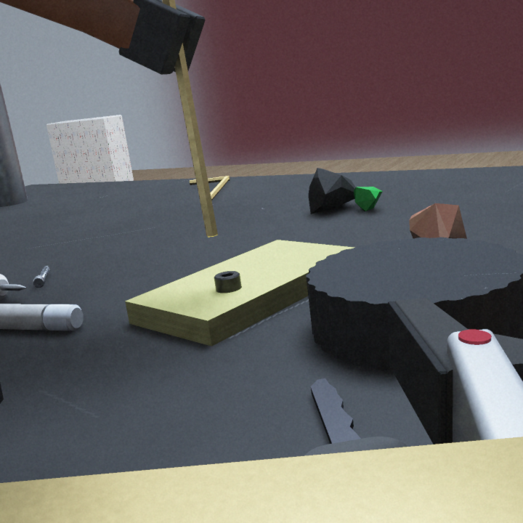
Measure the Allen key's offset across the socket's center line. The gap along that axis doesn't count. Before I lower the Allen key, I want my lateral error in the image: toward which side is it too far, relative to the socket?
The left.

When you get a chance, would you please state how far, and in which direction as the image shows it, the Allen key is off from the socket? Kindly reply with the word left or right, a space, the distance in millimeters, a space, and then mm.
left 2.7 mm

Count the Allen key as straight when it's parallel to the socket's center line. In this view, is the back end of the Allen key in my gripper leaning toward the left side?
Yes

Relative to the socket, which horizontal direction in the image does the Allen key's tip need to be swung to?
Left
